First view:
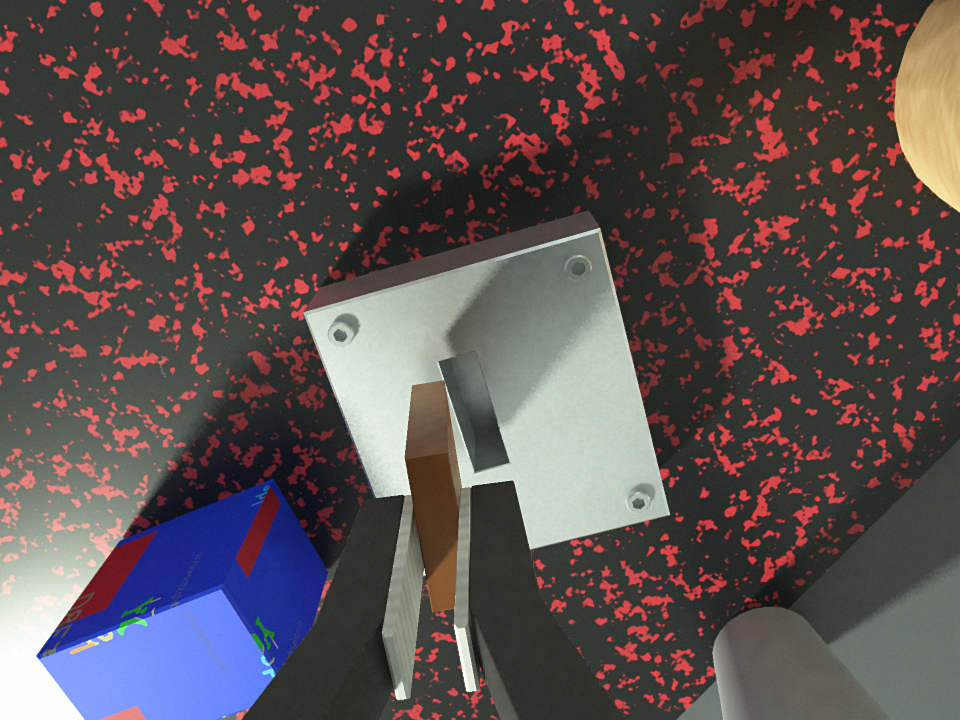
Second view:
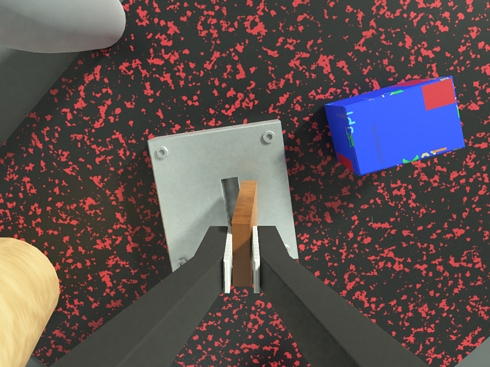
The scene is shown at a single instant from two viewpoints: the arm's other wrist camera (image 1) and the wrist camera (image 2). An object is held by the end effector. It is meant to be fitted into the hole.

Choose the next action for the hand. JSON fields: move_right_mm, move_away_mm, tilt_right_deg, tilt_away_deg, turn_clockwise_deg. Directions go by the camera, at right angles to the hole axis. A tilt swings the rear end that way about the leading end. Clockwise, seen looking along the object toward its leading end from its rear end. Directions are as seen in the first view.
{"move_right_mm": 6.4, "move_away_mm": -2.7, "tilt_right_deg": -3, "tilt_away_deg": 9, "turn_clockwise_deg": -8}
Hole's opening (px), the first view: [474, 413]
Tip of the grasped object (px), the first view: [438, 442]
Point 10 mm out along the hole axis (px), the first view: [474, 436]
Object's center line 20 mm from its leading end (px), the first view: [439, 480]
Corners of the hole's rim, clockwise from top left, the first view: [438, 361], [475, 351], [509, 463], [474, 472]
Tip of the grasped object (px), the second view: [249, 207]
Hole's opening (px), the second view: [233, 205]
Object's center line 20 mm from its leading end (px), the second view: [246, 228]
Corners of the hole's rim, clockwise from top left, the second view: [220, 179], [237, 176], [245, 231], [229, 233]
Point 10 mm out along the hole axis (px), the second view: [232, 211]
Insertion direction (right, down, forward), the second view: [0.00, -0.20, 0.98]
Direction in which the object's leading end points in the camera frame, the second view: [0.08, -0.33, 0.94]
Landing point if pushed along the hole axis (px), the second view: [249, 202]
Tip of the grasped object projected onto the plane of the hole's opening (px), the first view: [440, 424]

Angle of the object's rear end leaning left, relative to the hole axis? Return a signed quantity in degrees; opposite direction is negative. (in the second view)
4

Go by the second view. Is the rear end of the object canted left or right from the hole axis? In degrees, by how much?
4 degrees left

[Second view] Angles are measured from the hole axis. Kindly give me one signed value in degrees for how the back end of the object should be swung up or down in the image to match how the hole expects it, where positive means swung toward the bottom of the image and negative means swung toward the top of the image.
-8°

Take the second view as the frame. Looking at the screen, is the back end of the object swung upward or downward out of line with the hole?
downward
